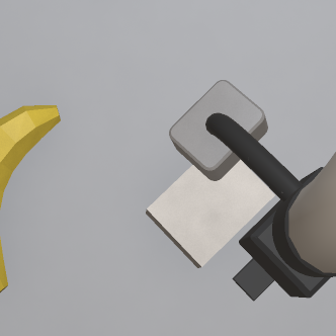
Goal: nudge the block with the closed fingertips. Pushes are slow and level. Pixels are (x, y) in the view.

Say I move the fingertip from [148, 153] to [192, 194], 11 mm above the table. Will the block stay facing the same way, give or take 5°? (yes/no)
yes
